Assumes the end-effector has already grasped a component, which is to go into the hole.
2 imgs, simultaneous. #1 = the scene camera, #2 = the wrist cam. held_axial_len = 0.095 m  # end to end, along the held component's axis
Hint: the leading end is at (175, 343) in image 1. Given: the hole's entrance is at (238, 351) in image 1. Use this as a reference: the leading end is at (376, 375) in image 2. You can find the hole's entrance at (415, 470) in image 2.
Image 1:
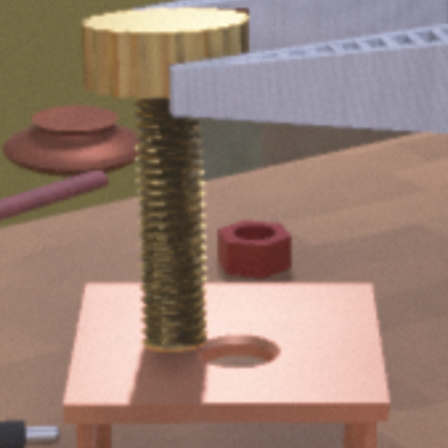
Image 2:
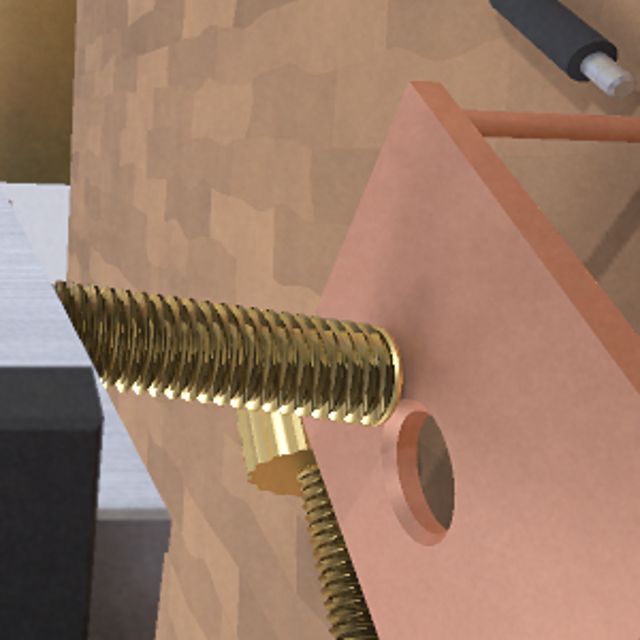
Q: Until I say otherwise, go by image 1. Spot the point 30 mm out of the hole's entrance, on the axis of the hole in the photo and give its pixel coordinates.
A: (239, 254)
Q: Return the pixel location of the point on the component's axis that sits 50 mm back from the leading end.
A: (170, 175)
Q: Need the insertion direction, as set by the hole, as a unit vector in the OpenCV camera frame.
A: [-0.03, 0.97, 0.22]
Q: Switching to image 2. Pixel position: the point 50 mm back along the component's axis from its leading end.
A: (127, 340)
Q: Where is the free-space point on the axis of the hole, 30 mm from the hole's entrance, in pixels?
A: (250, 465)
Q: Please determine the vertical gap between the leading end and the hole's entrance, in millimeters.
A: 1.2 mm
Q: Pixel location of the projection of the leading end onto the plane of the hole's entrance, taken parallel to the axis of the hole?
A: (382, 375)
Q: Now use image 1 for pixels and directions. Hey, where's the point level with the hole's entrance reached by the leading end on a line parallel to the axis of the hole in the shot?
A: (175, 346)
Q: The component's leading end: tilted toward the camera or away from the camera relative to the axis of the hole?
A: Toward
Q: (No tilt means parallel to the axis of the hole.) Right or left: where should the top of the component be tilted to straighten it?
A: right
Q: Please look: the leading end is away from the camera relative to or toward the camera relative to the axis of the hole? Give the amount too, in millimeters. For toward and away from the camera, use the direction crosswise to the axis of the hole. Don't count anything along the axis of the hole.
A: Away, 3.6 mm
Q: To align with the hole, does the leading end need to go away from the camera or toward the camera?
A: Toward
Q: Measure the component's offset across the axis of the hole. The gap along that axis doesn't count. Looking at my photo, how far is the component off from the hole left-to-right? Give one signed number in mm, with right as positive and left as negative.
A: -18.4 mm
